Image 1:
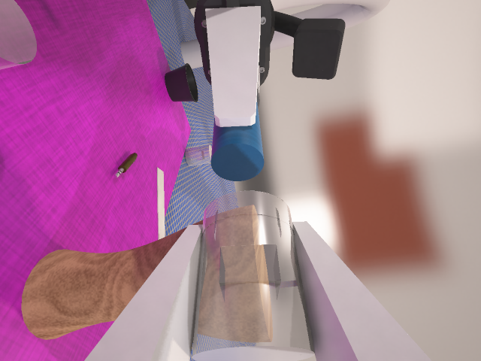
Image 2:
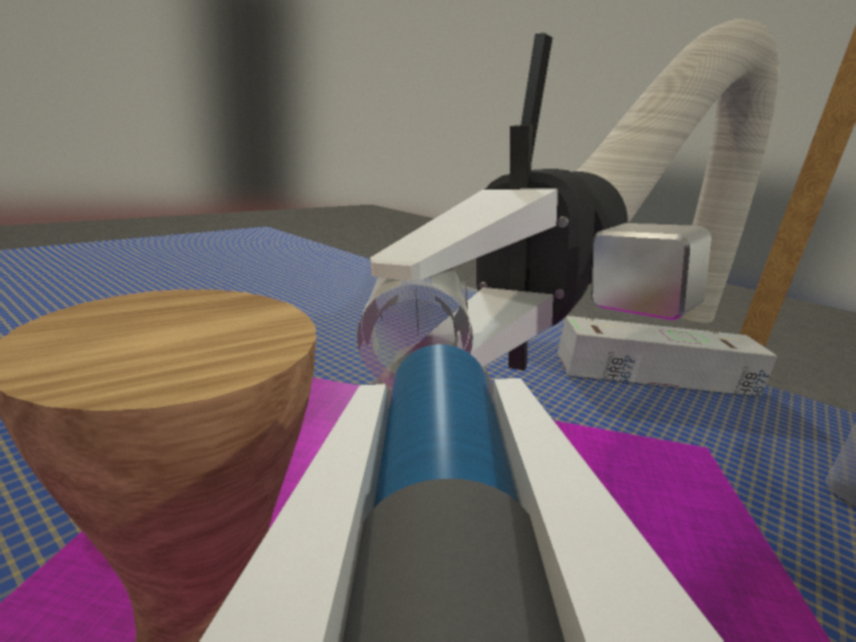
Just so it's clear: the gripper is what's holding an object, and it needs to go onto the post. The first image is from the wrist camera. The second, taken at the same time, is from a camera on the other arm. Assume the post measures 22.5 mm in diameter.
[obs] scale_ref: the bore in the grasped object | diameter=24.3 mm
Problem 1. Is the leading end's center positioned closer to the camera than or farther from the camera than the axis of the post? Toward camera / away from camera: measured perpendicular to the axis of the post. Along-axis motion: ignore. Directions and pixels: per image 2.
Closer
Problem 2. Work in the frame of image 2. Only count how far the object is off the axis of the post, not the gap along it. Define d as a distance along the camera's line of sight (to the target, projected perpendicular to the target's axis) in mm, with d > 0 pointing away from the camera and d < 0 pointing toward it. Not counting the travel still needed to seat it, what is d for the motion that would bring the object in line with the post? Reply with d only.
3
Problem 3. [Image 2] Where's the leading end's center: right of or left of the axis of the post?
Left
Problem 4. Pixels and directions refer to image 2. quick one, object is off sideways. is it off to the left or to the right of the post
to the left
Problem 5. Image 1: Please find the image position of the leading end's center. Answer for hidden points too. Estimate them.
[247, 217]
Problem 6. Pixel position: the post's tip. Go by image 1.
[237, 163]
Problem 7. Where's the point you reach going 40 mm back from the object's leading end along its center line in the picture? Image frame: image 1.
[252, 338]
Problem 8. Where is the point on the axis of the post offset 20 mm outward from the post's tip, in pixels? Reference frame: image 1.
[238, 201]
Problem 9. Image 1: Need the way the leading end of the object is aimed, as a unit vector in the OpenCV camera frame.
[-0.02, -0.75, 0.66]
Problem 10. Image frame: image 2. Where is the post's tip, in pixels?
[440, 387]
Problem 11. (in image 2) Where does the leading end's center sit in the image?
[415, 340]
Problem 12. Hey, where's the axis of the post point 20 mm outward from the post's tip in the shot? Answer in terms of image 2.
[438, 353]
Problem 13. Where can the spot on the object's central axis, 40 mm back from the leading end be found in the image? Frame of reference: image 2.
[418, 297]
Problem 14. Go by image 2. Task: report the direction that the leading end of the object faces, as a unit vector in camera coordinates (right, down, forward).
[0.00, 0.35, -0.94]
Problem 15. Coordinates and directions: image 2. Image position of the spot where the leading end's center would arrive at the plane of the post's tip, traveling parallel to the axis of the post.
[412, 377]
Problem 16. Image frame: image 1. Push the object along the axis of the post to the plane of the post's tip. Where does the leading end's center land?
[245, 173]
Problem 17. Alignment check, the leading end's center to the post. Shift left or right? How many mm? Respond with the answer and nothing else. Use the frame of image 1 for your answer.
Left, 3 mm
